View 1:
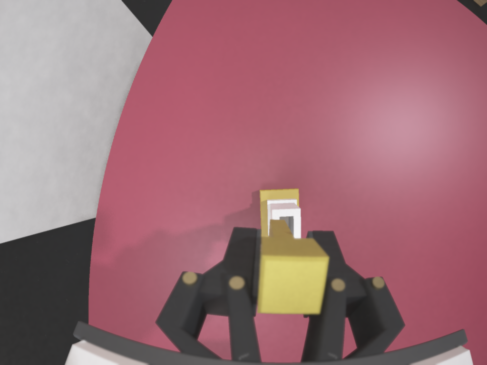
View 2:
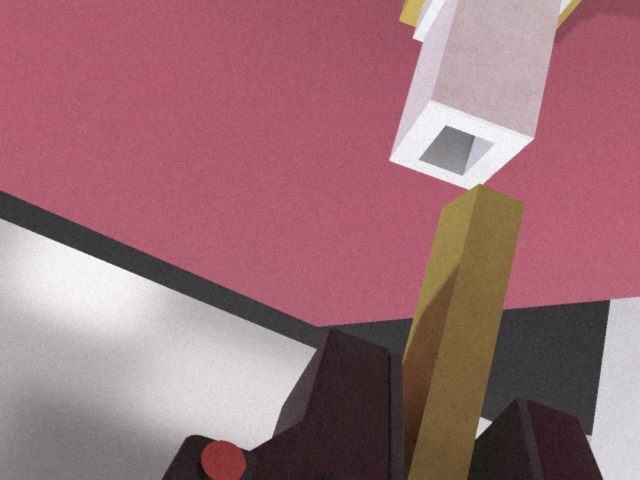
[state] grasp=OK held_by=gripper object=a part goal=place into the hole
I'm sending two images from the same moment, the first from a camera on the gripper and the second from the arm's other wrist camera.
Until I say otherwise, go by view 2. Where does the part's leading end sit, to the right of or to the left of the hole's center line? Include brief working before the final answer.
Tip at (481, 205), hole at (454, 152)
Gap along the axis ≈ 7.9 mm
Pushed straight in, it lands at (490, 165)
Its miss has a component of 38.0 px right
Scale that way ≈ 5.94 px/mm
Offset = 38.0 / 5.94 = 6.4 mm
=> Right
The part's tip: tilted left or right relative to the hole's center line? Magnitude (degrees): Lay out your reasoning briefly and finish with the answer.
Tip at (481, 205)
30 mm back along its center line: (440, 378)
If it were straight, that would be at (442, 378)
The difference has a component of 2.2 px left
At about 6.75 px/mm, that's 2.2 / 6.75 = 0.3 mm
Its back end leans asin(0.3 / 30) = 1° that way, so its tip points right
=> 1° right
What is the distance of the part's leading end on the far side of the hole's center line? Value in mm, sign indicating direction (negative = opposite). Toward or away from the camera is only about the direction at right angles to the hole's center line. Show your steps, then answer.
View 2: tip at (481, 205), hole at (454, 152)
View 1: tip at (276, 230), hole at (286, 227)
Let g be the gap along the axis, d the offset away from view 2's camera, and s the offset to the right in view 2
s ≈ 6.4 mm
In view 2 it looks 7.7 mm out along the axis: 0.86 g + 0.51 d - 0.02 s = 7.7
In view 1 it looks -0.6 mm out along the axis: 0.25 g - 0.96 d - 0.09 s = -0.6
Solving: g = 7.9 mm, d = 2.1 mm
=> 2.1
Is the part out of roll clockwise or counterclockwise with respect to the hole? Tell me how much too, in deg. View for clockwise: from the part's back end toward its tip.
5° clockwise
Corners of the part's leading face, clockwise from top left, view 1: (269, 219), (284, 219), (282, 242), (268, 241)
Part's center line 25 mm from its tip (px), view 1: (279, 242)
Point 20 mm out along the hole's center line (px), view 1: (290, 235)
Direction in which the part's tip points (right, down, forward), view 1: [0.07, -0.02, 1.00]
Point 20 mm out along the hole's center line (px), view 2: (428, 257)
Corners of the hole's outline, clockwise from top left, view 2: (445, 124), (496, 143), (462, 176), (417, 159)
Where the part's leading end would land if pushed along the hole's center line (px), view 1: (275, 227)
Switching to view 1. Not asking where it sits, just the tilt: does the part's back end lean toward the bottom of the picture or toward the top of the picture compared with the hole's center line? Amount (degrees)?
1° up
